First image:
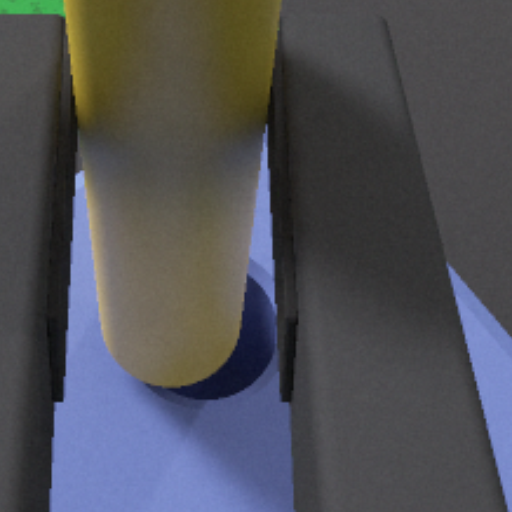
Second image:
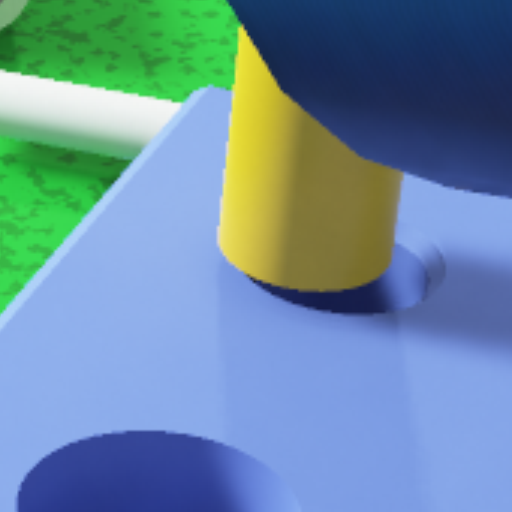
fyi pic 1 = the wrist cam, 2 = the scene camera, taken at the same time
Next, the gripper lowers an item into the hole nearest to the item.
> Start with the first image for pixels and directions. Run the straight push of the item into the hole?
Not yet. Move the item 0.0031 m right. Then slide it straight in.
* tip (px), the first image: (170, 318)
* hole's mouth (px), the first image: (205, 325)
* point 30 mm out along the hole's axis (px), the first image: (212, 210)
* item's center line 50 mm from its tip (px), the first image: (172, 95)
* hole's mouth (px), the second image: (340, 258)
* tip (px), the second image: (305, 245)
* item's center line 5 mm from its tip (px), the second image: (312, 183)
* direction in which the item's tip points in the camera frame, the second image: [-0.11, 0.84, 0.54]
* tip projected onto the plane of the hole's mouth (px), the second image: (302, 266)
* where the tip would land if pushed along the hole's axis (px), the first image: (170, 323)
